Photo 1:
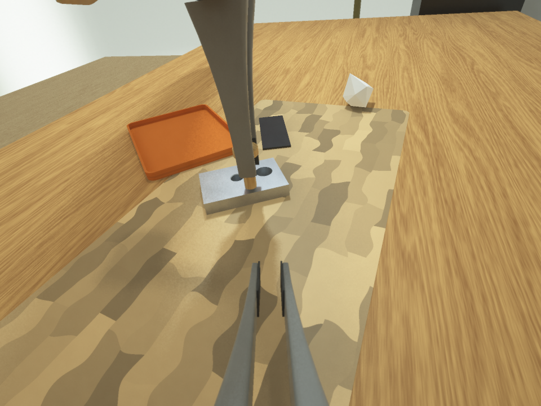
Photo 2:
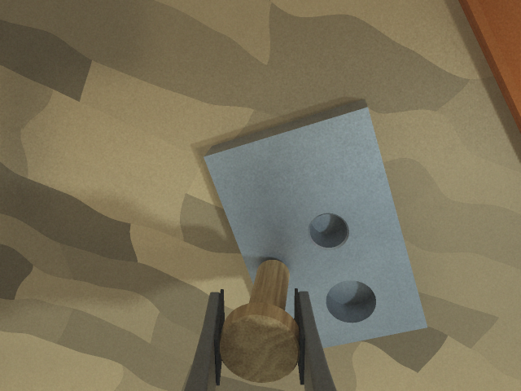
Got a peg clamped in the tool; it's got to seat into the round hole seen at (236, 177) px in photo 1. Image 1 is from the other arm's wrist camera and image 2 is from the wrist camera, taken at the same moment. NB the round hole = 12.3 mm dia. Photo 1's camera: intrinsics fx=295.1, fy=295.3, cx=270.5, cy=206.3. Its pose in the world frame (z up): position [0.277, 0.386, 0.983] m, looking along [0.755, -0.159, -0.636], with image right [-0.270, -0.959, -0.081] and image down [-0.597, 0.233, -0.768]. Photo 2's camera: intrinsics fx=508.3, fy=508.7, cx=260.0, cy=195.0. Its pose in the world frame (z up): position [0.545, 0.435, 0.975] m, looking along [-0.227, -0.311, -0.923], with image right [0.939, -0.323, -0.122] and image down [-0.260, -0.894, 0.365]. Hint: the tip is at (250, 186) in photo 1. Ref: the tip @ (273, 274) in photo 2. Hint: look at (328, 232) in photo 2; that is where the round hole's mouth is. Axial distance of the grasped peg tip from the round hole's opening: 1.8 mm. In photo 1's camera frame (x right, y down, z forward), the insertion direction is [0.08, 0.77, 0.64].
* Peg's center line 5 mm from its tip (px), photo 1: (250, 181)
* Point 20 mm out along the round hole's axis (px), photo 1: (233, 159)
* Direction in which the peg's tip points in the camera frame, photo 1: [0.08, 0.77, 0.64]
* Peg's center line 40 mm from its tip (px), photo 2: (258, 349)
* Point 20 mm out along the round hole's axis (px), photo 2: (328, 261)
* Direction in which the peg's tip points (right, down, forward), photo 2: [0.12, -0.36, 0.92]
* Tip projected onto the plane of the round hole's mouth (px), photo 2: (273, 271)
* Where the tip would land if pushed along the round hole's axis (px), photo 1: (251, 187)
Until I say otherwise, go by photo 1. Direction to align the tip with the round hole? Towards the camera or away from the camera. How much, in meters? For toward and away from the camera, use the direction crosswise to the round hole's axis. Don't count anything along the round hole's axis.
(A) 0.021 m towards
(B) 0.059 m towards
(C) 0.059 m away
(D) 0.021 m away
D
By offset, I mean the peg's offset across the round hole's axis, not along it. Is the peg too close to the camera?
Yes.
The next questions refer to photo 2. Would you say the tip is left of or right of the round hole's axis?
Left
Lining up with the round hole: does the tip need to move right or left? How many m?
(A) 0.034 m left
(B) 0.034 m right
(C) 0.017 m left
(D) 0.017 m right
D
